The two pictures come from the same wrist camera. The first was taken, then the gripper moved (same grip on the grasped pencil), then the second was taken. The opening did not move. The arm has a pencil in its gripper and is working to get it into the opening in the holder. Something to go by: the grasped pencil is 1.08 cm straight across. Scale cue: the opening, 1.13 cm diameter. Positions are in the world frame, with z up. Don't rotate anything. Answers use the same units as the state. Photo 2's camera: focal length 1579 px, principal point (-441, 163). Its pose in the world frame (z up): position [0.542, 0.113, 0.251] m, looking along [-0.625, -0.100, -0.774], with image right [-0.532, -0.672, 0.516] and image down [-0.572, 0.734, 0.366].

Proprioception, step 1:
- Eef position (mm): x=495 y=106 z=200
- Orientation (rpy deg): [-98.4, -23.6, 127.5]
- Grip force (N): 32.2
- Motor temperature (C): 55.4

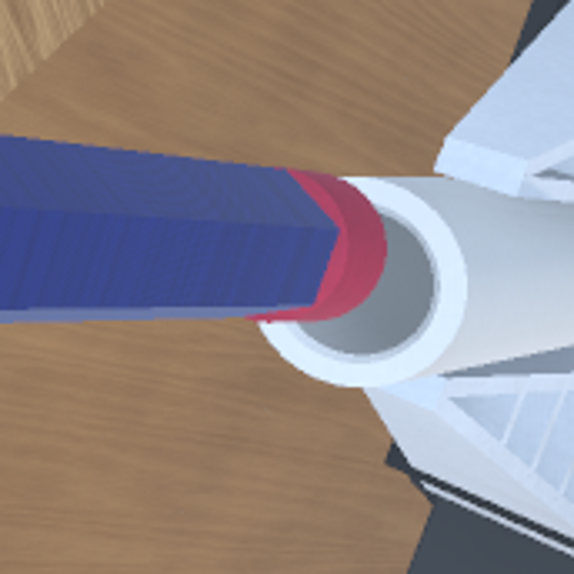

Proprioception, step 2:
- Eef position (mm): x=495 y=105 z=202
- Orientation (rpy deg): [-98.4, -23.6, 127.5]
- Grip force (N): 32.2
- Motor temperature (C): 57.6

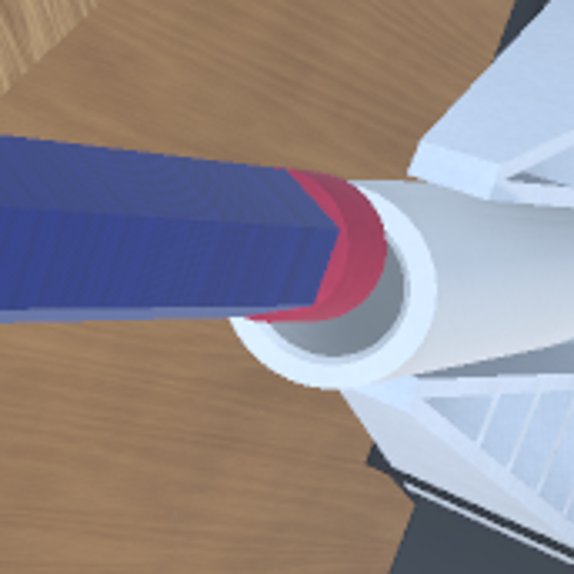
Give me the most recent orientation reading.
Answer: [-98.4, -23.6, 127.5]
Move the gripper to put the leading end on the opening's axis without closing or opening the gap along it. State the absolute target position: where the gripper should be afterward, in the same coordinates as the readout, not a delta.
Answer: x=493 y=109 z=200
